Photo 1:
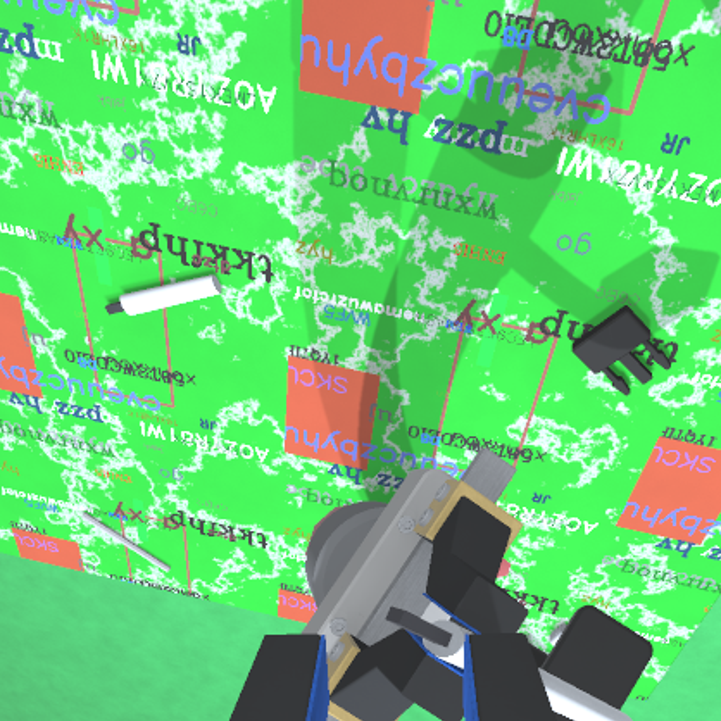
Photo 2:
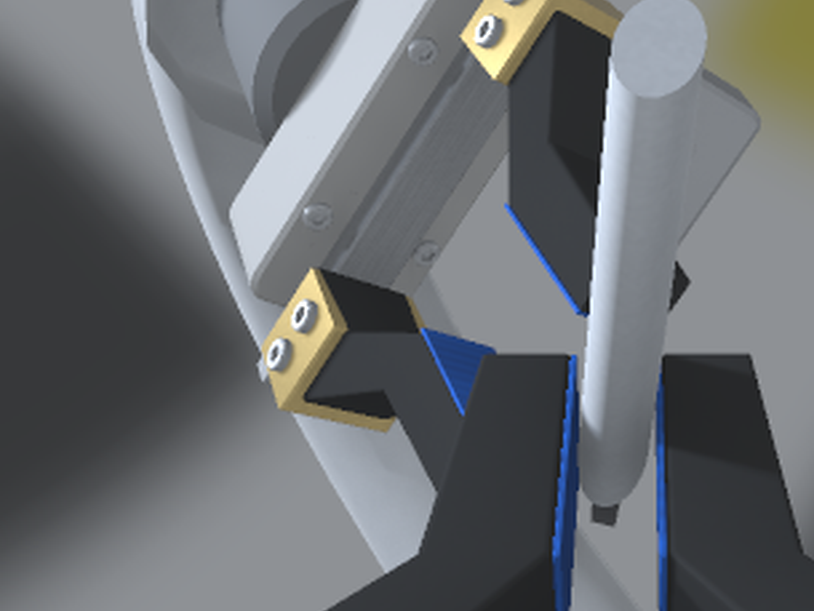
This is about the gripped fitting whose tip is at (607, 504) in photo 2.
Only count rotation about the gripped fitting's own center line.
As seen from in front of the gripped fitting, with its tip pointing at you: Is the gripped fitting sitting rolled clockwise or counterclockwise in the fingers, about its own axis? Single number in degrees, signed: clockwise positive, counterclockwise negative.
-12
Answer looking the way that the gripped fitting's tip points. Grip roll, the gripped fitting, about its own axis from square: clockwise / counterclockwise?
clockwise
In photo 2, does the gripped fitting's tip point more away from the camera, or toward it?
away
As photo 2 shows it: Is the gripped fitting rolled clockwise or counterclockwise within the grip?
clockwise
